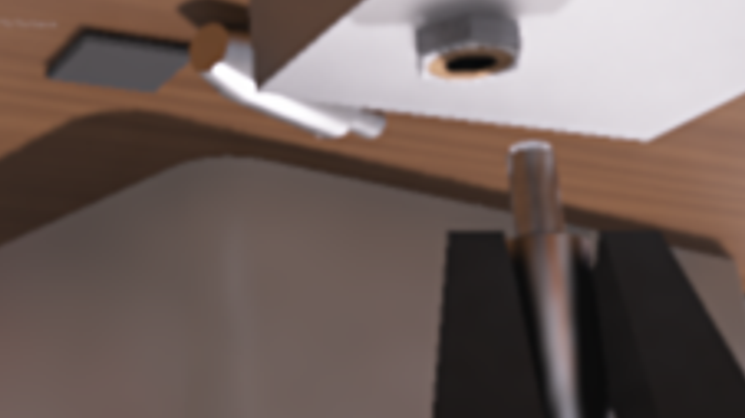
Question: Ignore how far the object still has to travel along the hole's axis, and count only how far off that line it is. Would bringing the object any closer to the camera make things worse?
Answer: No

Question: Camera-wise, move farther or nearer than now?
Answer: Nearer

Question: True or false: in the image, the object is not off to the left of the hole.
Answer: True

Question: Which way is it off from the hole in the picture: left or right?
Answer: Right

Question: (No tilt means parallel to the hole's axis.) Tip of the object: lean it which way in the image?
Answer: Left
